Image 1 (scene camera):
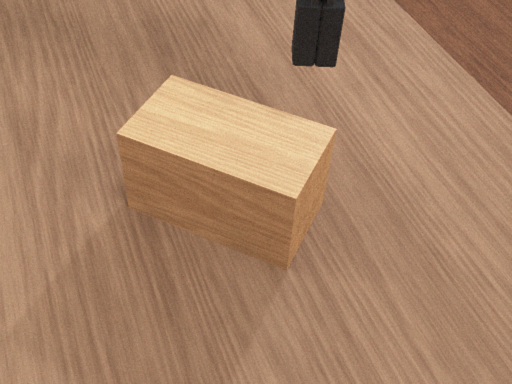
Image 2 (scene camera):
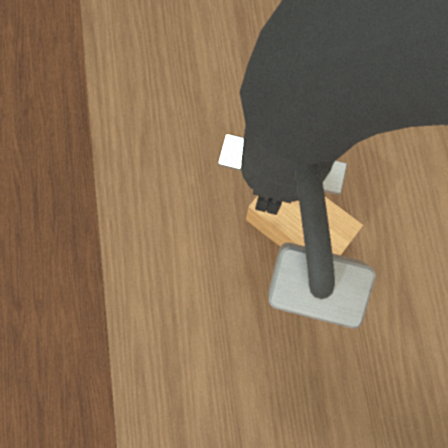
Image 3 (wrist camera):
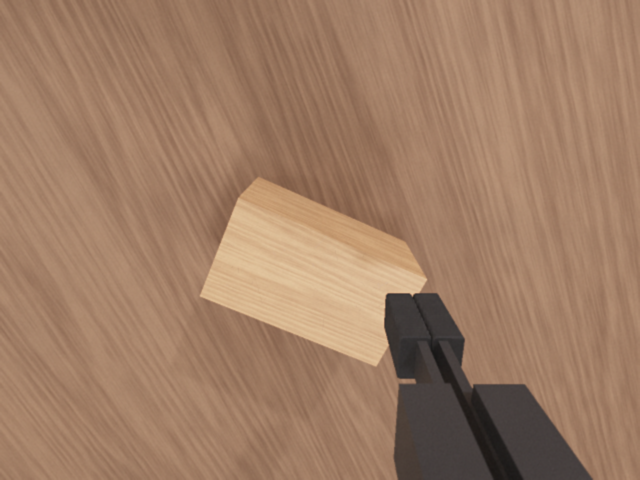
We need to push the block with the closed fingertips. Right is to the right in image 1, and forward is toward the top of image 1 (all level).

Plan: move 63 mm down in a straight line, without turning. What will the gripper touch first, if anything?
The block
